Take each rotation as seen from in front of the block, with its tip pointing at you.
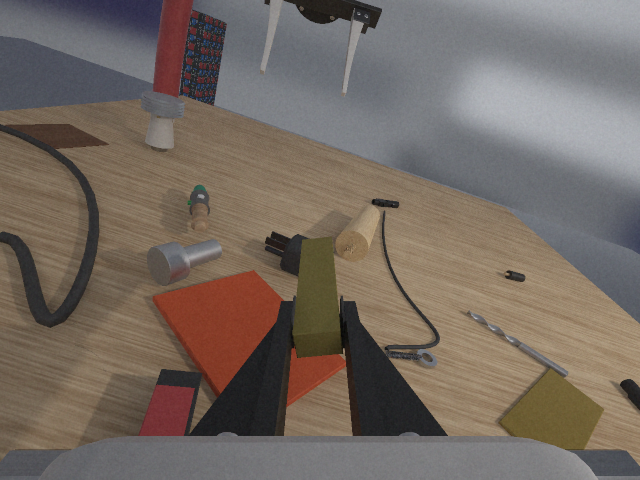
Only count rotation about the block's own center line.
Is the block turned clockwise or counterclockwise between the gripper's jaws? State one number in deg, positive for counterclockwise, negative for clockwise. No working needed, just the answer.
-7
